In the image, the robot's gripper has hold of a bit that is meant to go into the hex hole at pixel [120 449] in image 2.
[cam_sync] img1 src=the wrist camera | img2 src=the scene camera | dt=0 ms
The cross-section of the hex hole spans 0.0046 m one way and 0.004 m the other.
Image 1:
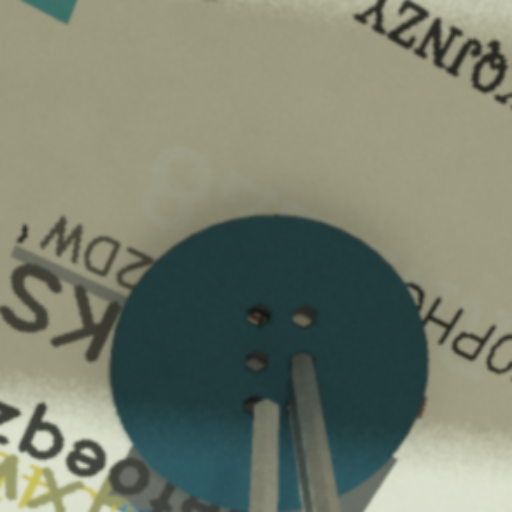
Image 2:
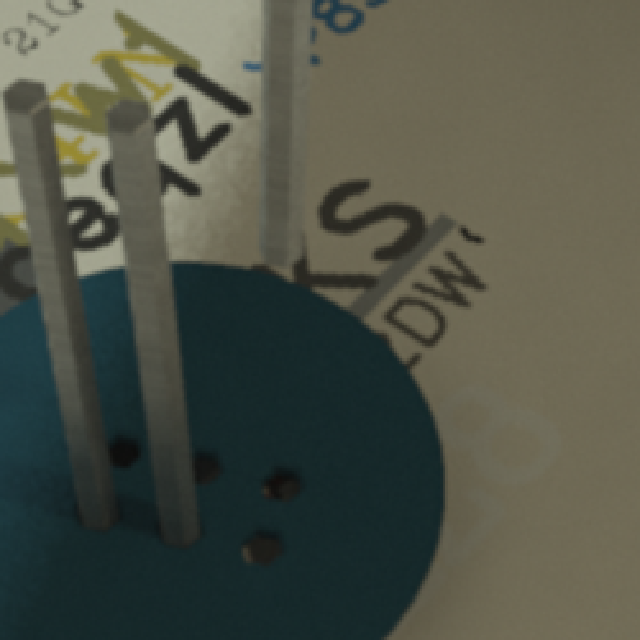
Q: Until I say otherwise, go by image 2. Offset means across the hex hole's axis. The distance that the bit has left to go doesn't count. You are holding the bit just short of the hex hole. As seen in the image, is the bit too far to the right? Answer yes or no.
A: Yes
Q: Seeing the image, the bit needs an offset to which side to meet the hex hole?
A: The left
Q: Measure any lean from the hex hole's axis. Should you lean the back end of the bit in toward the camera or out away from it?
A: toward
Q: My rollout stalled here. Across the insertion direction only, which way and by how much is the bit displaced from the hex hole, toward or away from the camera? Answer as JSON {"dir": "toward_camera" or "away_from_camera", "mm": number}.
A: {"dir": "toward_camera", "mm": 6}
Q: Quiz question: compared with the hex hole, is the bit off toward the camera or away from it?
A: Toward it
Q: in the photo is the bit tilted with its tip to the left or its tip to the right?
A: left
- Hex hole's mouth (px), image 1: x=255, y=407
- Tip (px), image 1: x=266, y=411
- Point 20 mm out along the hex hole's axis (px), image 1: x=260, y=459
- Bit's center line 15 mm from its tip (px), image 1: x=265, y=455
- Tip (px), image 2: x=280, y=253
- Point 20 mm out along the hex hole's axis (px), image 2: x=103, y=339
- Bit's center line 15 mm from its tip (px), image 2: x=283, y=140
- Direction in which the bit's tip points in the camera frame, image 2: [-0.07, 0.54, 0.84]
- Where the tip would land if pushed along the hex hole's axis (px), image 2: x=290, y=478
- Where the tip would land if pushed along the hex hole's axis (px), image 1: x=255, y=312
